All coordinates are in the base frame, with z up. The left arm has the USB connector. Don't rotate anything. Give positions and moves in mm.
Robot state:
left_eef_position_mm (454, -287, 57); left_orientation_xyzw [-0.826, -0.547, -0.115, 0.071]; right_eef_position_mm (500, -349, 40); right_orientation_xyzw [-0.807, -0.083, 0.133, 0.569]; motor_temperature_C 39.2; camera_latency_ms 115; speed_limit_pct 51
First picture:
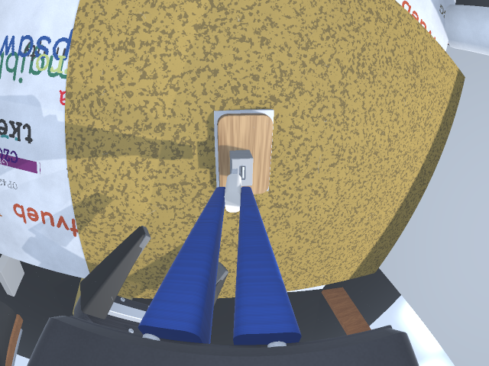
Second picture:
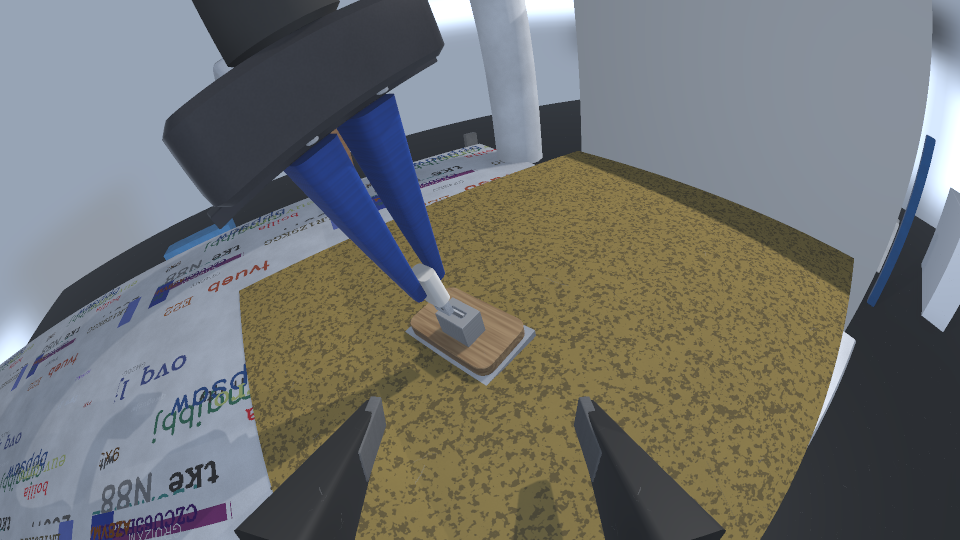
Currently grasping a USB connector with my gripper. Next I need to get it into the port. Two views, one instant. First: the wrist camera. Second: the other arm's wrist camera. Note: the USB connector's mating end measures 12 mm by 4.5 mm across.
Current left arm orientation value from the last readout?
[-0.826, -0.547, -0.115, 0.071]
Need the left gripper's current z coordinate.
57 mm
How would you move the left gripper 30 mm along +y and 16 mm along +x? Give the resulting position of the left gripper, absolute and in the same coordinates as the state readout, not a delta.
(470, -257, 57)
